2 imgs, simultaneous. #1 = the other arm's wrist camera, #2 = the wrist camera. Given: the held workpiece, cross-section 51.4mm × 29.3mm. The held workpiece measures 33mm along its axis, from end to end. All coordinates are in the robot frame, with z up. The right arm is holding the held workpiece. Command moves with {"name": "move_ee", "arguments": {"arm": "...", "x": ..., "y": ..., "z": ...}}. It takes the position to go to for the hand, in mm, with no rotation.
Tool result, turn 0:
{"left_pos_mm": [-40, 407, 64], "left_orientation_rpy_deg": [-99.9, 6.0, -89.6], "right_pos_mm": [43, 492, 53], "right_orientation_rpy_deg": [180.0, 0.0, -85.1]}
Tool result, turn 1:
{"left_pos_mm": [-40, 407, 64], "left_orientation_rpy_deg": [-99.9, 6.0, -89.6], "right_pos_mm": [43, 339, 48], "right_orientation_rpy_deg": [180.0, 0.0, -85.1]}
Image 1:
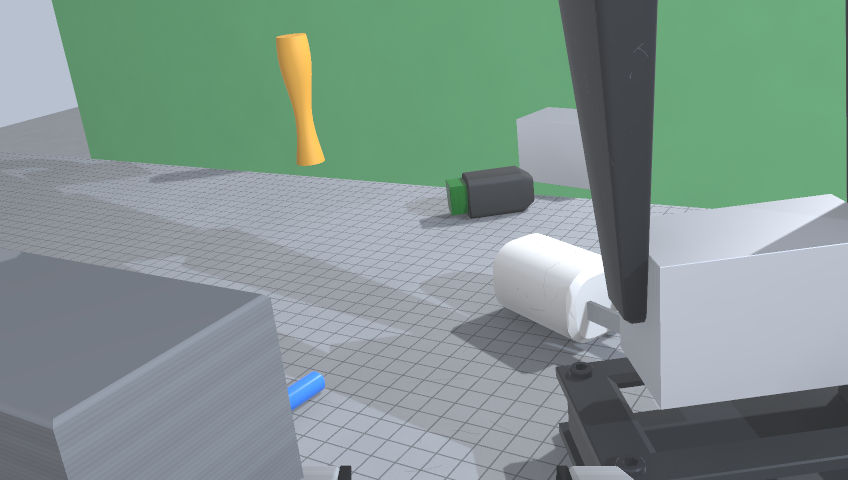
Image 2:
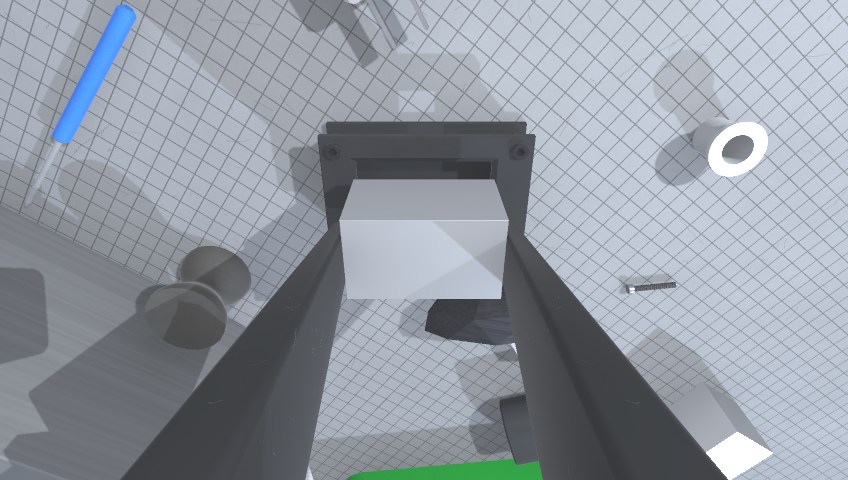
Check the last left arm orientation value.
[-99.9, 6.0, -89.6]

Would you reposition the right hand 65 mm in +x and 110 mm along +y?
{"name": "move_ee", "arguments": {"arm": "right", "x": 108, "y": 449, "z": 48}}
